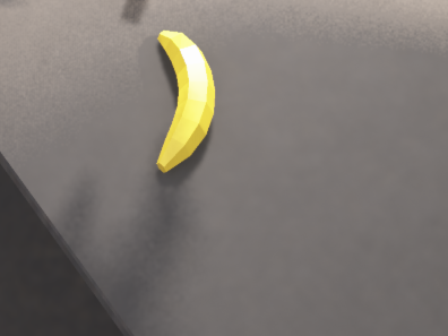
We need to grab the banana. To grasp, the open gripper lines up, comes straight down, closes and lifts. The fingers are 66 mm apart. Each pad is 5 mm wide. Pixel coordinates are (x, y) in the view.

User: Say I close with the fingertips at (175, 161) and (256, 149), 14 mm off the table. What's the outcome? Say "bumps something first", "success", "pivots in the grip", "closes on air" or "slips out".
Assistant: bumps something first
